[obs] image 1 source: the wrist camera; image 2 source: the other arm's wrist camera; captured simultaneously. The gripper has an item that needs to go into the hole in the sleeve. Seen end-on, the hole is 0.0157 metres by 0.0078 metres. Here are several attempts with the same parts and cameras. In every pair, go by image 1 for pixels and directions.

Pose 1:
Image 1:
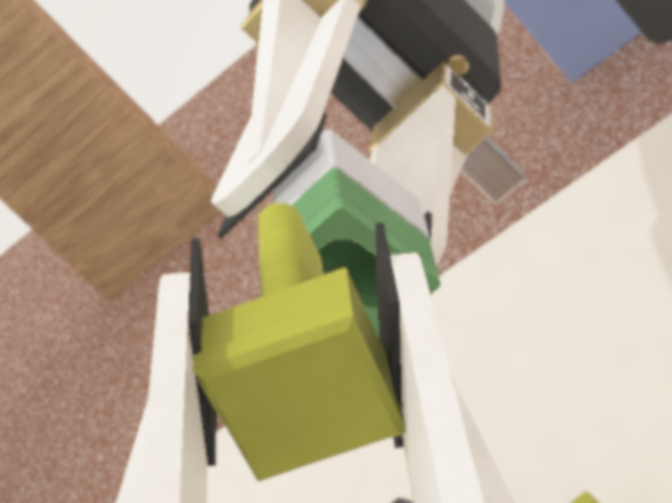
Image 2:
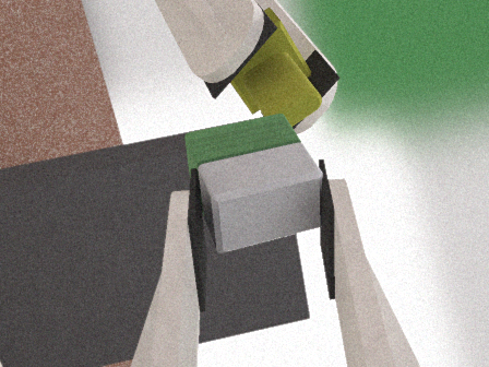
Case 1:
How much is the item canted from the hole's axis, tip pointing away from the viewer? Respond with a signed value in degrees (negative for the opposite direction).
0
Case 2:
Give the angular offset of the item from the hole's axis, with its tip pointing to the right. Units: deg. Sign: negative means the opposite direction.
0
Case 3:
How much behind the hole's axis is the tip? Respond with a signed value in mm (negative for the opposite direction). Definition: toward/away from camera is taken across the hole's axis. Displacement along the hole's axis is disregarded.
-13
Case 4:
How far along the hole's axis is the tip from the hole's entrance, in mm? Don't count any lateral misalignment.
7 mm

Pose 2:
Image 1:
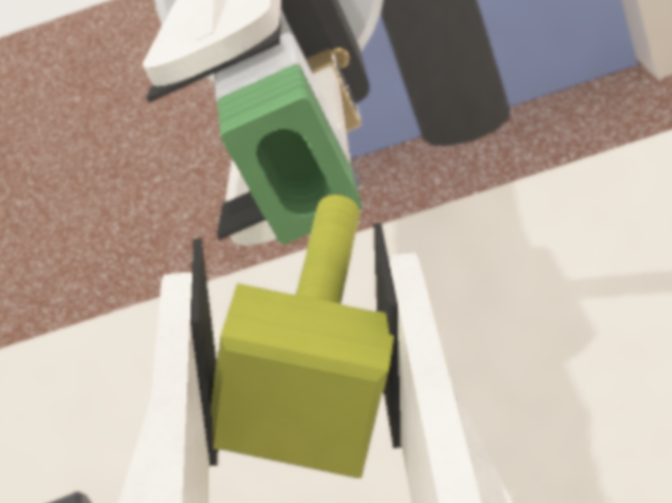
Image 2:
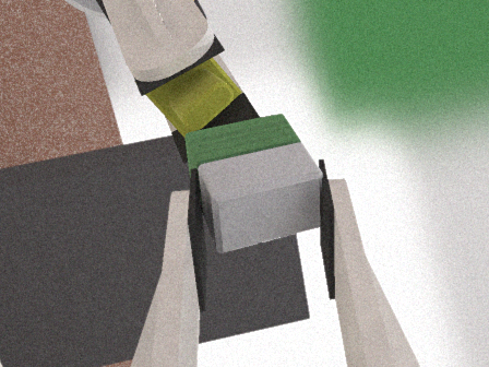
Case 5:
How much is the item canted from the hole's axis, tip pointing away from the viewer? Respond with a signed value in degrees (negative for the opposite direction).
-4
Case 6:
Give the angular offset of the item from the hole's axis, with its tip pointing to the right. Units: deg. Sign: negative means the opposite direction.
17
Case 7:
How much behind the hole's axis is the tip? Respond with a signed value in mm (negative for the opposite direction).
2
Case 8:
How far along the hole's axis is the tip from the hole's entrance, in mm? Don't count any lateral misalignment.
14 mm

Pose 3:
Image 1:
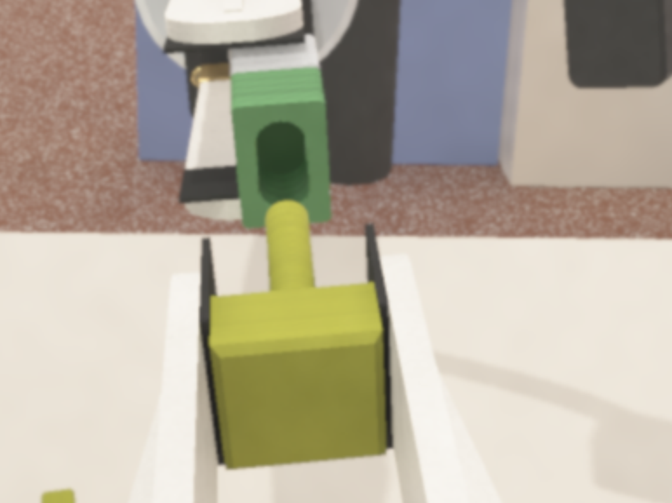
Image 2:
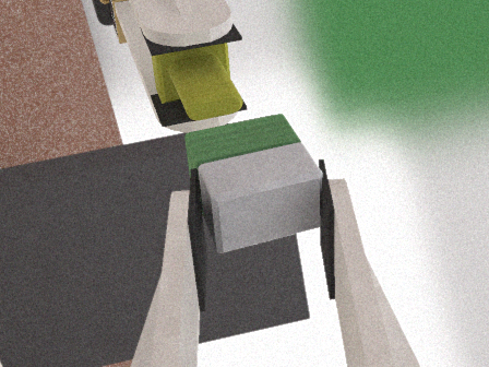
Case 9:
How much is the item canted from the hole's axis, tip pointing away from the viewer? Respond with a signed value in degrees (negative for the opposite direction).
0
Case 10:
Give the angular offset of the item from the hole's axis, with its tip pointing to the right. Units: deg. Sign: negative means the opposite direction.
0
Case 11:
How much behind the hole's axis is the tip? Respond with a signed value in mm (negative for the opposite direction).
0
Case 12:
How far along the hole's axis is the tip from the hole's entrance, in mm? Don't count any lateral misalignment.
19 mm

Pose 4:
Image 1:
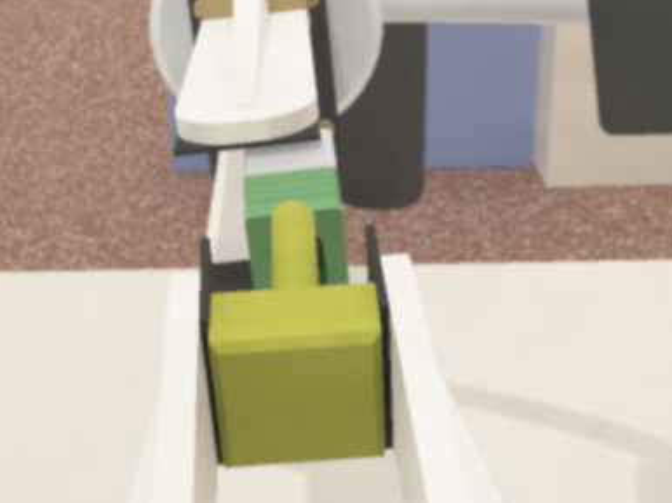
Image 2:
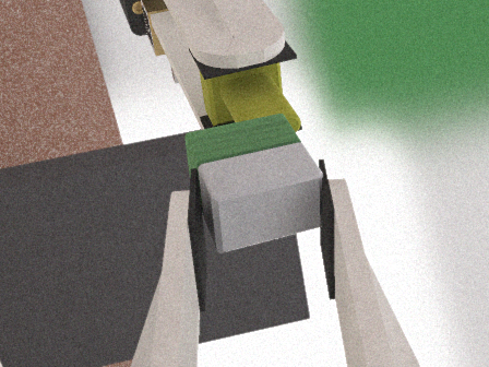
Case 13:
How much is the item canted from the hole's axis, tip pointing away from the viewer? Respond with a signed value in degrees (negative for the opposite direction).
0
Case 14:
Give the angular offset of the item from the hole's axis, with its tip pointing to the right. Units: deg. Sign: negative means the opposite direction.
1
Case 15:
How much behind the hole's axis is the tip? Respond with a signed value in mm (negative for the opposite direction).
-10
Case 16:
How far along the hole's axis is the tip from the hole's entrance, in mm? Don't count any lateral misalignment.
5 mm

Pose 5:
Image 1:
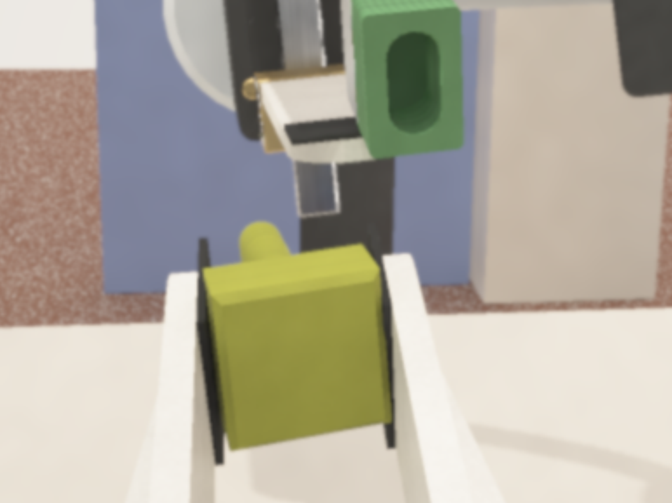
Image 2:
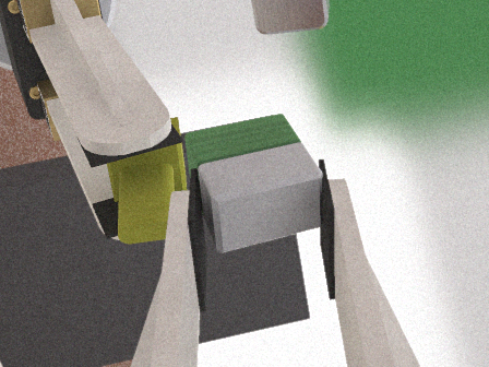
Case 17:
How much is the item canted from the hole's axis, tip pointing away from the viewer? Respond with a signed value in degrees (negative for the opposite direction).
9
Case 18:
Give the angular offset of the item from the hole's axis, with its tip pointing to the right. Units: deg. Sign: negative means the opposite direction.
-7
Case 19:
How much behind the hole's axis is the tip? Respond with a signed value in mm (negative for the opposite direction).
16
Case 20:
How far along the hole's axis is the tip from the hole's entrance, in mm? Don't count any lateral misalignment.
9 mm
